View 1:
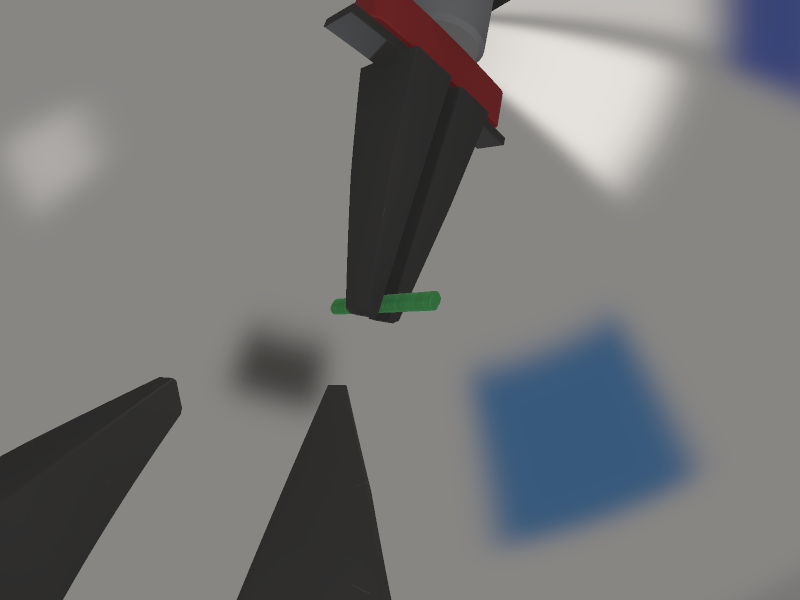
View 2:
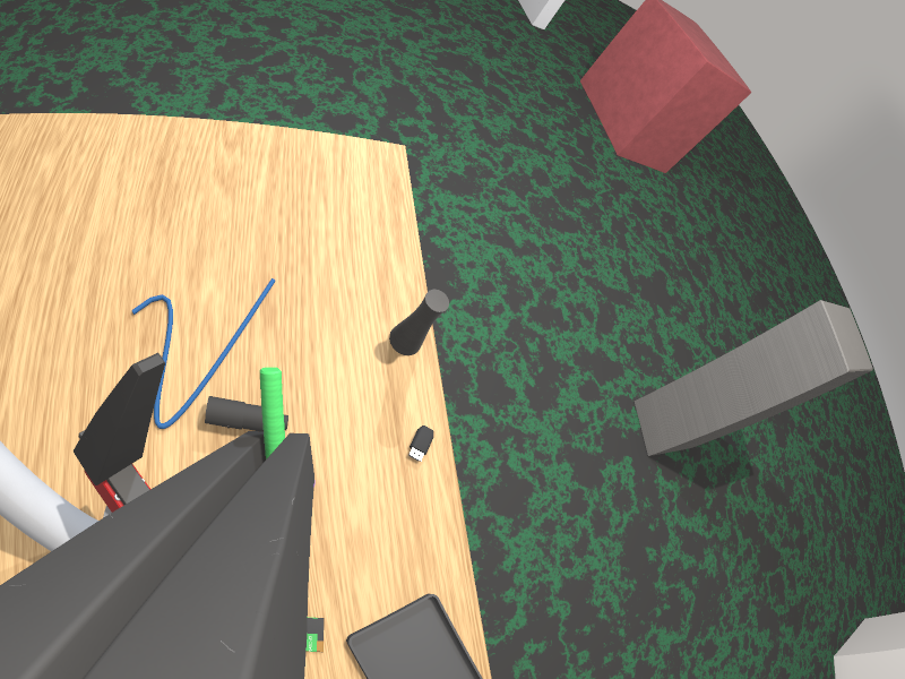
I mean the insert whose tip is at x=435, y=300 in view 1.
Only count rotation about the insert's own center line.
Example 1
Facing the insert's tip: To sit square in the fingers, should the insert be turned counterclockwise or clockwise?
counterclockwise
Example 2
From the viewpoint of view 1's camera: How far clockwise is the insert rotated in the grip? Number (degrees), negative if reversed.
28
